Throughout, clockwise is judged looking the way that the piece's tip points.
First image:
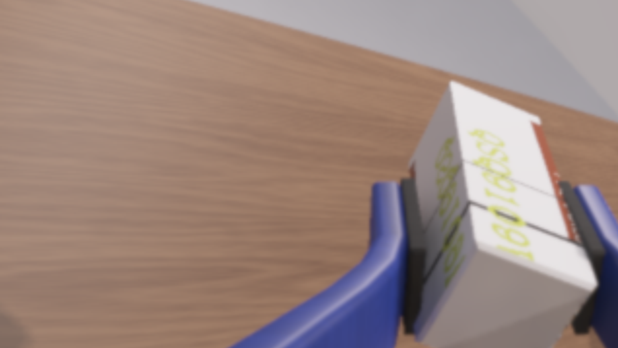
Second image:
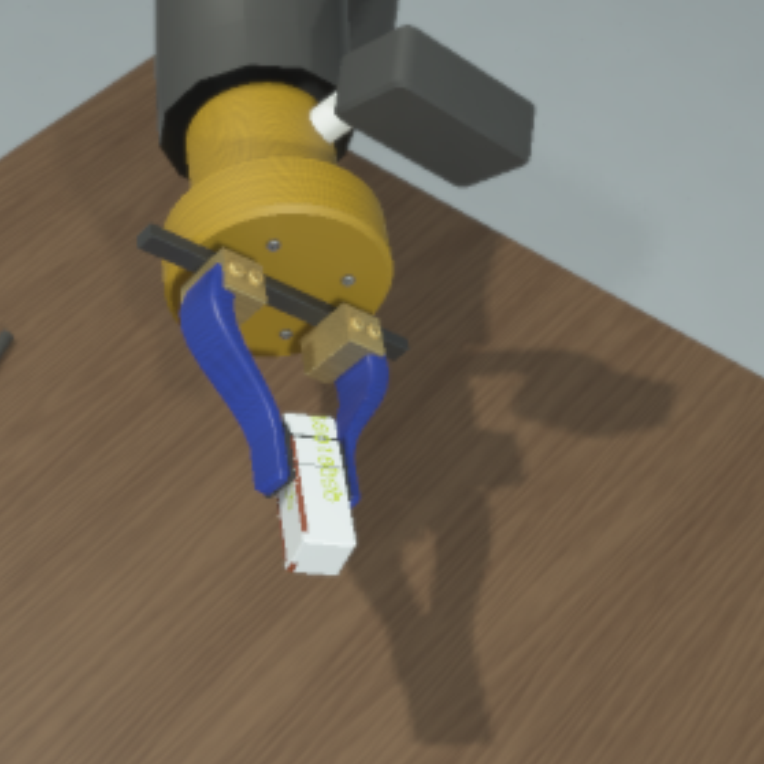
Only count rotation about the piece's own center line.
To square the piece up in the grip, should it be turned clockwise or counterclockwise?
Counterclockwise
